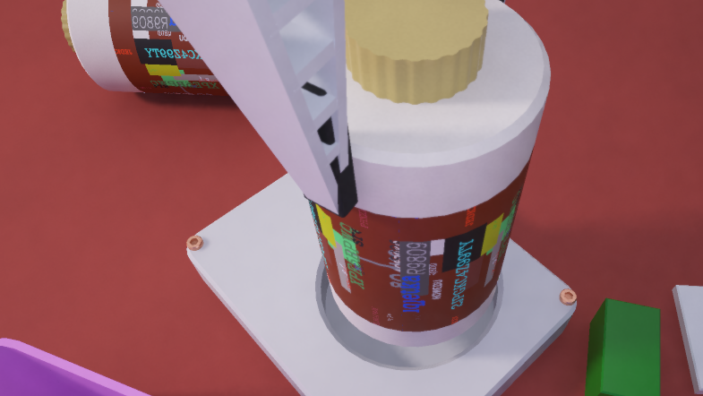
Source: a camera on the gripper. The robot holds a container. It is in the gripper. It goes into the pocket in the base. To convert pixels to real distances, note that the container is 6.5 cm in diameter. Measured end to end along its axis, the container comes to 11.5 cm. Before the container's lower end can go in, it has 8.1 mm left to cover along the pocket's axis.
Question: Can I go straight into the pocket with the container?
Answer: Yes. It's lined up and straight, so guide it straight in.
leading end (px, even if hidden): (413, 270)
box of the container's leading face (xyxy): [335, 206, 491, 343]
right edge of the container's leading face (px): (491, 269)
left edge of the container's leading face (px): (335, 270)
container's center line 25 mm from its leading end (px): (413, 235)
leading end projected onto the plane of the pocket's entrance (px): (413, 279)
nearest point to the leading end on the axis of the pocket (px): (409, 269)
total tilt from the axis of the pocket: 0.0°
